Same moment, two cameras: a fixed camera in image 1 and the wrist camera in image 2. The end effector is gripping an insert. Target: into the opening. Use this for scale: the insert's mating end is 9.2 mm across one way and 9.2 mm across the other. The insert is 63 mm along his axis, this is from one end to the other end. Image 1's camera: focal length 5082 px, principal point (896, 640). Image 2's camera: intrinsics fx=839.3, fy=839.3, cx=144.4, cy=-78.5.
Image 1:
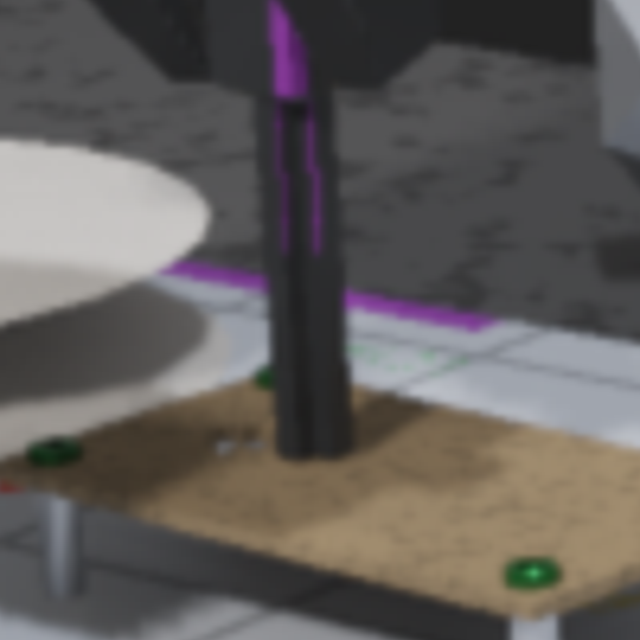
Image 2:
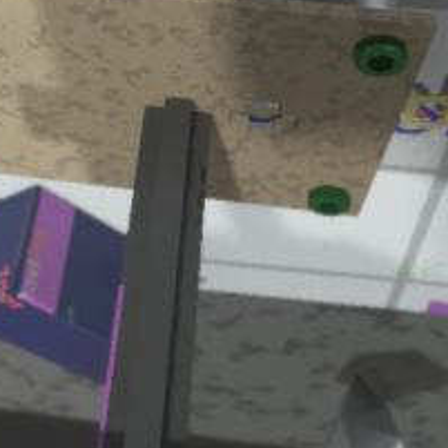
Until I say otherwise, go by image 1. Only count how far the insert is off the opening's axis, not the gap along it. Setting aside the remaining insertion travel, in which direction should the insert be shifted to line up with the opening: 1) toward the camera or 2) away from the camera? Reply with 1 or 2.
2
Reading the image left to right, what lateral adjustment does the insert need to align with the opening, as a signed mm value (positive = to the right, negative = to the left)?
-8 mm
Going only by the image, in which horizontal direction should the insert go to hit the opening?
Leftward
